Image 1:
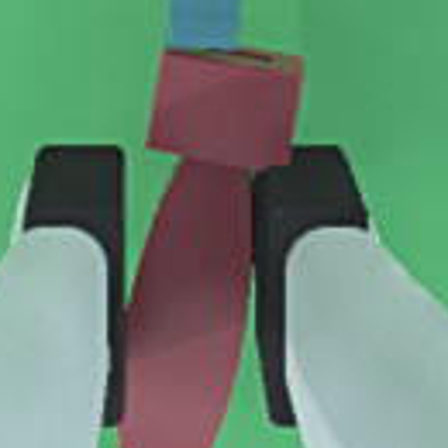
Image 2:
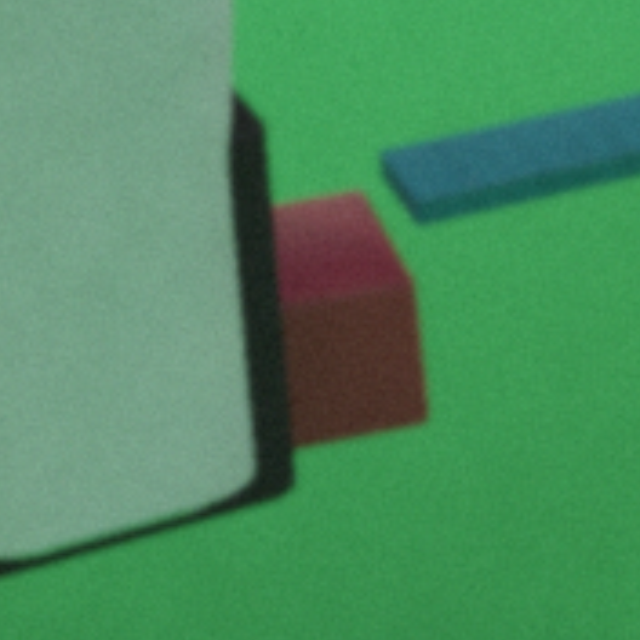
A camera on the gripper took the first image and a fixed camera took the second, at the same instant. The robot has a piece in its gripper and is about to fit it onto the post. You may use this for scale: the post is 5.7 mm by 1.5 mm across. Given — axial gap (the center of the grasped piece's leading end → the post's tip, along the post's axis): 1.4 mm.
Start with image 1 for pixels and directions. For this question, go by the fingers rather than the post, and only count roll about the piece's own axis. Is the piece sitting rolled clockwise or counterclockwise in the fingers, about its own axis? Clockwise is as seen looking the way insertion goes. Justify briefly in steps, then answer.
Across its leading end, its midline runs from (165, 39) to (305, 66)
Square in the fingers, that would run from (165, 40) to (305, 64)
So it's rolled about 6° counterclockwise
Final answer: Counterclockwise

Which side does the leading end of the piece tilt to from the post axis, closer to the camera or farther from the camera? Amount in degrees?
0°

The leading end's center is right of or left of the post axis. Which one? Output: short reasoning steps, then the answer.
Leading end at (235, 52), post at (202, 46)
Gap along the axis ≈ 1.4 mm
Pushed straight on, it lands at (236, 36)
Its miss has a component of 33.8 px right
Scale that way ≈ 12.19 px/mm
Offset = 33.8 / 12.19 = 2.8 mm
Final answer: Right

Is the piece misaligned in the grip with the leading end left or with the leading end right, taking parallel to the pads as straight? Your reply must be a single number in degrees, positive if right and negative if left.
10

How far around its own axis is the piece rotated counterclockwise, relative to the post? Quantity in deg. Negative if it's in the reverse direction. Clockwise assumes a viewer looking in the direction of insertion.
6

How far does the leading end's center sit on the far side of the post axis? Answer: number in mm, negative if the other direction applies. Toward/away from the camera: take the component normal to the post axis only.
4.6

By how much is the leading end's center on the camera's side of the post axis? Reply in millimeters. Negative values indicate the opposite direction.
-4.6

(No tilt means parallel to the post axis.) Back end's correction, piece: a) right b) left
a

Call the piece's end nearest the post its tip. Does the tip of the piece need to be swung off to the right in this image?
No.

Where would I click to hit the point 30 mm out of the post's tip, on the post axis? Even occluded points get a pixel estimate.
(179, 400)

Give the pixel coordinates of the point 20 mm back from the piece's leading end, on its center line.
(194, 280)

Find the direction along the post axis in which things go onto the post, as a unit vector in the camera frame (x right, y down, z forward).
[0.06, -0.99, -0.12]

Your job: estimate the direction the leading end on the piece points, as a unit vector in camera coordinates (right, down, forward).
[0.17, -0.98, -0.13]

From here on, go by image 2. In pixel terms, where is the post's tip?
(398, 189)

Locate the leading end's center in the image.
(397, 304)

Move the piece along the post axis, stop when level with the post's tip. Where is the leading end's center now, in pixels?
(425, 297)

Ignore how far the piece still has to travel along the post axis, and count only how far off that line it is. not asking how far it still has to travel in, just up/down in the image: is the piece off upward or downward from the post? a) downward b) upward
a
